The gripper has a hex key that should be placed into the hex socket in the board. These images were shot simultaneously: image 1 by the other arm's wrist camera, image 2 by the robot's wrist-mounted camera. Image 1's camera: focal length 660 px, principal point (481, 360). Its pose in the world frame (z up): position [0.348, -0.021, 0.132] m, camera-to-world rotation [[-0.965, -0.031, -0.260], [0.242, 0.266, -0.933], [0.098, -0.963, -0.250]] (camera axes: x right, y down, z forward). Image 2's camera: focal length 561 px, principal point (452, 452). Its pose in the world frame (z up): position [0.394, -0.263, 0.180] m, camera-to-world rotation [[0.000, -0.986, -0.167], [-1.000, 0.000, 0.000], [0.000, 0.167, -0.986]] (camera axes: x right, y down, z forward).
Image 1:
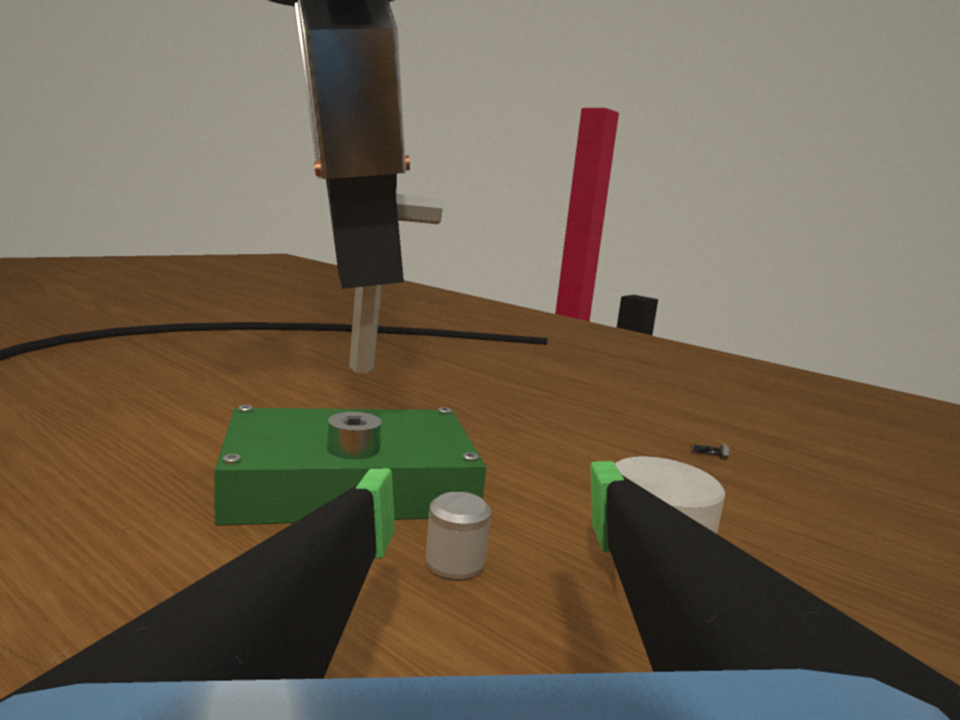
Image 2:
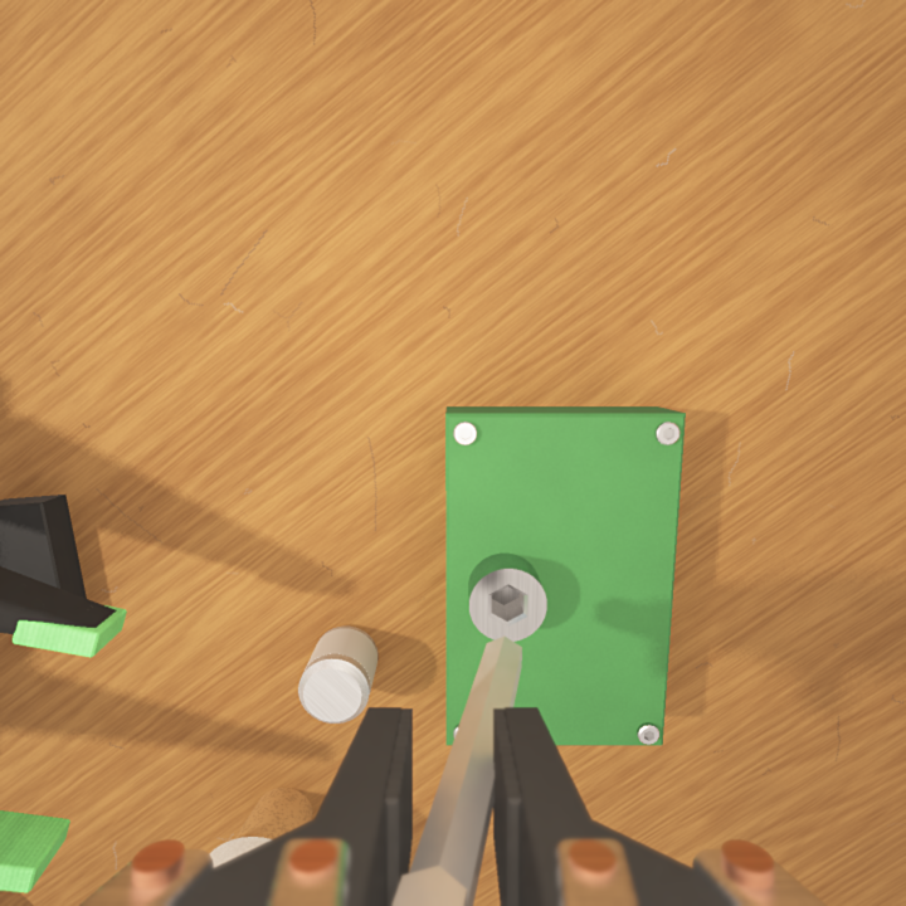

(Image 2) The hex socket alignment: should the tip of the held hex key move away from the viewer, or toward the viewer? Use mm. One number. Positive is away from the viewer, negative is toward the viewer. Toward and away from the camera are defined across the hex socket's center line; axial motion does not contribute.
-0.5
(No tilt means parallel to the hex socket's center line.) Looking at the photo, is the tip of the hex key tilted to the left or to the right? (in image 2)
To the right.
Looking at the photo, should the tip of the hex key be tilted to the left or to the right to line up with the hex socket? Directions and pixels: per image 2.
To the left.
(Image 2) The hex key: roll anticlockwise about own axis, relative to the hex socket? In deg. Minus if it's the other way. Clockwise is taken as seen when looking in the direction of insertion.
0
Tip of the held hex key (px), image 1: (361, 368)
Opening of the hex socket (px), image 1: (355, 420)
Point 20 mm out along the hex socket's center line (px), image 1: (357, 373)
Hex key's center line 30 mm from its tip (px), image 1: (367, 298)
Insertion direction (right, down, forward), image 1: [-0.10, 0.96, 0.25]
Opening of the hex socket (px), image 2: (508, 605)
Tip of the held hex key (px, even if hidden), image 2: (504, 653)
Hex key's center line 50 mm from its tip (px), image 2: (457, 829)
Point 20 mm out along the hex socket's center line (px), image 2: (516, 642)
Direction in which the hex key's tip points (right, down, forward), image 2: [0.23, -0.17, 0.96]
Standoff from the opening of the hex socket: 23.0 mm
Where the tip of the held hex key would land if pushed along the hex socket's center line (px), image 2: (496, 609)
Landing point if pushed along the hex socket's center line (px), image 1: (358, 423)
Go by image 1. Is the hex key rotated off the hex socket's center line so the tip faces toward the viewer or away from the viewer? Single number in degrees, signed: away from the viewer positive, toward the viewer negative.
13
